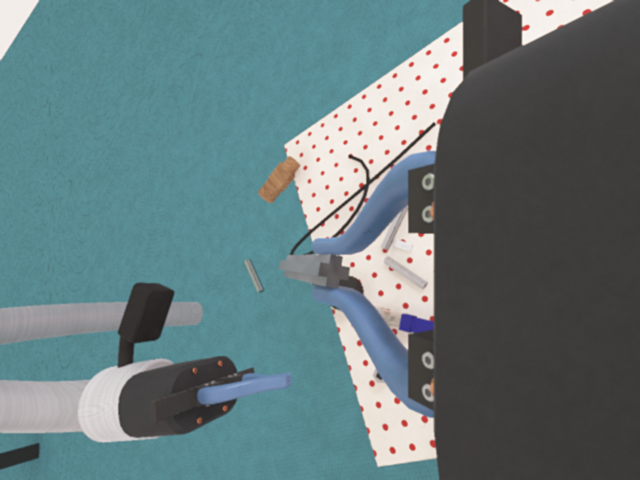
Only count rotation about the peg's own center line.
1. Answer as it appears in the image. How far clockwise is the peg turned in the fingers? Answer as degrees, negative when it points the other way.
10
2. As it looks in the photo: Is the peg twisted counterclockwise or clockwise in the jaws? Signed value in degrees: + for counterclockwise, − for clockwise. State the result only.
-10
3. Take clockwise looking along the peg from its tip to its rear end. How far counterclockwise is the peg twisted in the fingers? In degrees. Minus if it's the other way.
10
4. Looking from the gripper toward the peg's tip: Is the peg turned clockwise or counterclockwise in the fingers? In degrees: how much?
10° clockwise
